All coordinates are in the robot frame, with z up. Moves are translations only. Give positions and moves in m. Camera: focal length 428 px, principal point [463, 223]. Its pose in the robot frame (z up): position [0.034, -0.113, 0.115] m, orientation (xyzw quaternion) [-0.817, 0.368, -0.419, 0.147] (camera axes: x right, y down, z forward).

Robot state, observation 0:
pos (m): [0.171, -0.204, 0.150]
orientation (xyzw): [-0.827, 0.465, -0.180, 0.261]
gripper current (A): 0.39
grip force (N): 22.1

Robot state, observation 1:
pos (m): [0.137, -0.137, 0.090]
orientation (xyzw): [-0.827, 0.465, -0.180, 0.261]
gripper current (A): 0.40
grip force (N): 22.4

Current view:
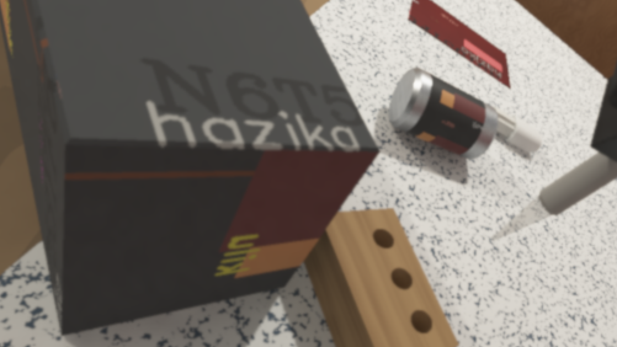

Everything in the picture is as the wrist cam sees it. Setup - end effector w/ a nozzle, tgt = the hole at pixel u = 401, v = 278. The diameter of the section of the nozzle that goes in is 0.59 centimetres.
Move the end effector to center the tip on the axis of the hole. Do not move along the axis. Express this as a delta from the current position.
[-0.004, 0.009, 0.000]

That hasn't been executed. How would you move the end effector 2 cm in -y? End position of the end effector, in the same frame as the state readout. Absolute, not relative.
[0.137, -0.157, 0.090]

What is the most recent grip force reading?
22.4 N
